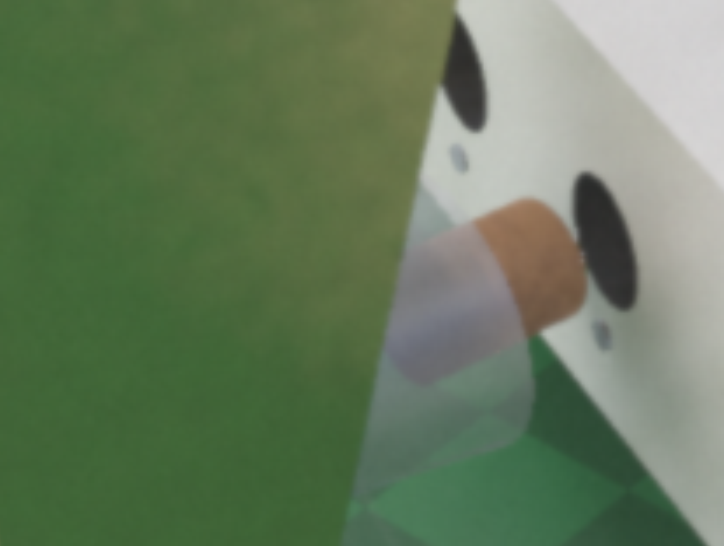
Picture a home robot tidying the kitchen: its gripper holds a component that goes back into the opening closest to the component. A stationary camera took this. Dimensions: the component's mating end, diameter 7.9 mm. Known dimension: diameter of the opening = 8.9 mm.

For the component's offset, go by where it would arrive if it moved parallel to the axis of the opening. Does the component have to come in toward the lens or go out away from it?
in
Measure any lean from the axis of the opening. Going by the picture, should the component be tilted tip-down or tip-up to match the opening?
tip-down
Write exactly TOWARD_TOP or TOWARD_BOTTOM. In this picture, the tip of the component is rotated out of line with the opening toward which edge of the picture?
TOWARD_TOP
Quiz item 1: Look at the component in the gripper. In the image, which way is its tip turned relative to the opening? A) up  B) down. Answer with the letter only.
A
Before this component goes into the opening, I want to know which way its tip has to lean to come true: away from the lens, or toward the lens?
Toward the lens
